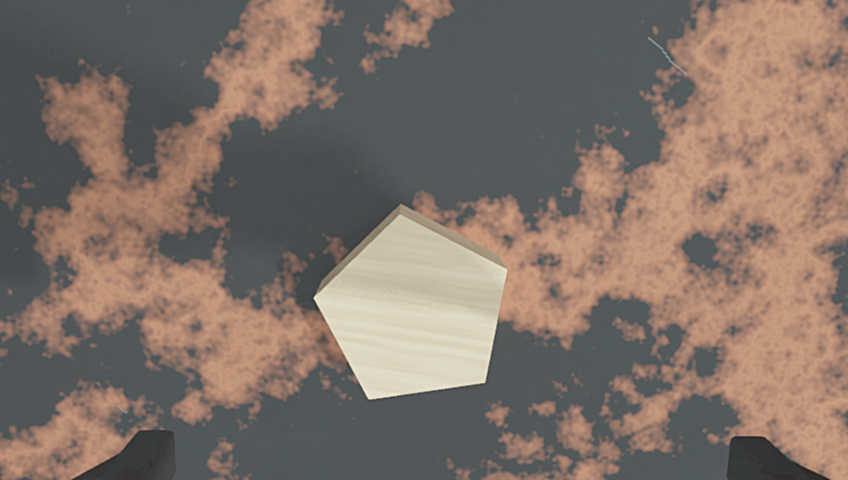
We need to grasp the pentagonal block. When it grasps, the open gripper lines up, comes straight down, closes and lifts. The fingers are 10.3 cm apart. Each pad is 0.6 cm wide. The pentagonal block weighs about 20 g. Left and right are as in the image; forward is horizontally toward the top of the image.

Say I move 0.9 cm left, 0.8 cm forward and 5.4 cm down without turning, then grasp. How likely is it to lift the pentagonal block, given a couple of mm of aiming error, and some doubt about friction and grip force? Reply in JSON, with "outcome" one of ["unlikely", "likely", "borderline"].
{"outcome": "unlikely"}

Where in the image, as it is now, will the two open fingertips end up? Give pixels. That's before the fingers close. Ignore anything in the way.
(203, 325) and (604, 330)

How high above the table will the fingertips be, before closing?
2.4 cm

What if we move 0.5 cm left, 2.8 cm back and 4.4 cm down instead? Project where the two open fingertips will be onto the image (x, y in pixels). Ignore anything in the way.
(216, 474) and (623, 477)

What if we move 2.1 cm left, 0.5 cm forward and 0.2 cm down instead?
(62, 421) and (612, 427)
